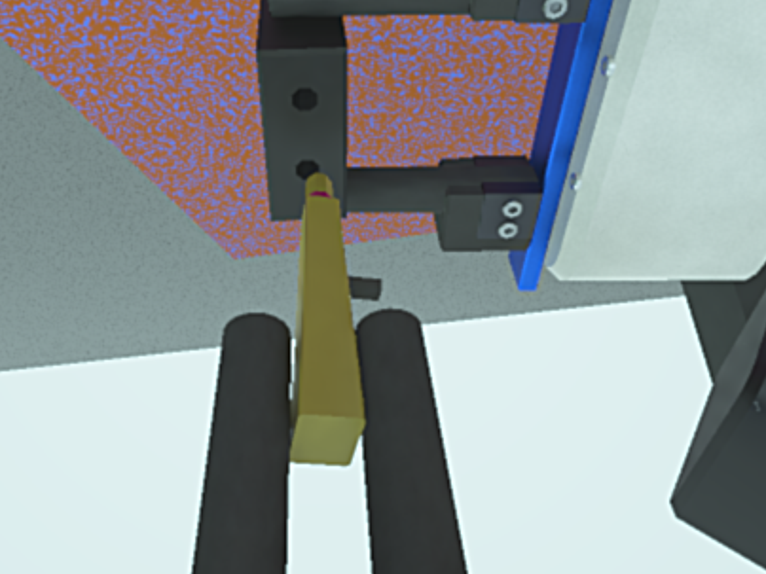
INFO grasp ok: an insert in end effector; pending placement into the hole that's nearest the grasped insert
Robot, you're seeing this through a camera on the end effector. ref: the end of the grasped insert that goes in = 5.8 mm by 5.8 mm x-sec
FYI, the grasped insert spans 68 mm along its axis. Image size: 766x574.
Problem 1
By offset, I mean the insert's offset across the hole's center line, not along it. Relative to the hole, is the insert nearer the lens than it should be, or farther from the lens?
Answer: Nearer
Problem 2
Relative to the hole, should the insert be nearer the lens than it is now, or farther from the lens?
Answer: Farther
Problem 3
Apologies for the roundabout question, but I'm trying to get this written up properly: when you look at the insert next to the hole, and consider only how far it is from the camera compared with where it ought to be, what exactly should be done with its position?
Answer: Move it farther from the camera
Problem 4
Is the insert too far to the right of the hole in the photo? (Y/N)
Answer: Y
